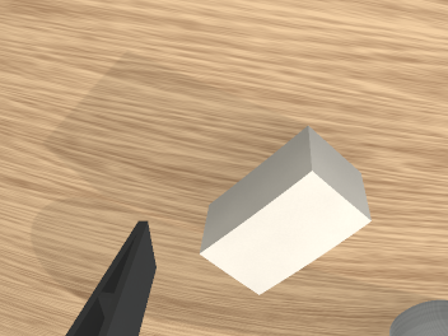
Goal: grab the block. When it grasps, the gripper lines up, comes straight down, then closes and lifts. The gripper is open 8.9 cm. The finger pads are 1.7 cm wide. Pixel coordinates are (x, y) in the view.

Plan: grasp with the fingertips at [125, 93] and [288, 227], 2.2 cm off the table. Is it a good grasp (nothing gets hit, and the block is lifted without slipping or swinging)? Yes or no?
No
